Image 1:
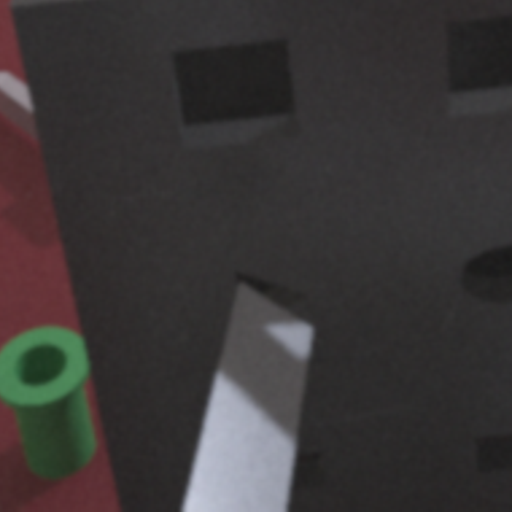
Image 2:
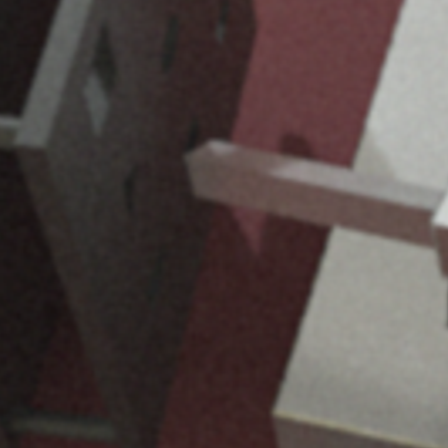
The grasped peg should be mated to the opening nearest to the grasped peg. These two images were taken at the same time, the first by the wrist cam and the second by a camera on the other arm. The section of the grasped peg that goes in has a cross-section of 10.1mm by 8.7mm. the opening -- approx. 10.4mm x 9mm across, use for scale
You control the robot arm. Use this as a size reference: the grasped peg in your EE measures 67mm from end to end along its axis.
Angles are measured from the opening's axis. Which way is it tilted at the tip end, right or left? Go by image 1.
right
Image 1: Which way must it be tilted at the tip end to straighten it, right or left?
left
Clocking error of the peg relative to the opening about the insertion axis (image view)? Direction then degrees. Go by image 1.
CW 8 deg
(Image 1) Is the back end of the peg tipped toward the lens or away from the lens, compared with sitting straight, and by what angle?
Toward the lens, 6°
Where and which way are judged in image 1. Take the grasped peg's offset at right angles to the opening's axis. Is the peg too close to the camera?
Yes.
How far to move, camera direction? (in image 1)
9.6 mm away from the camera.
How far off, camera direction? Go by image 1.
9.6 mm too close to the camera.
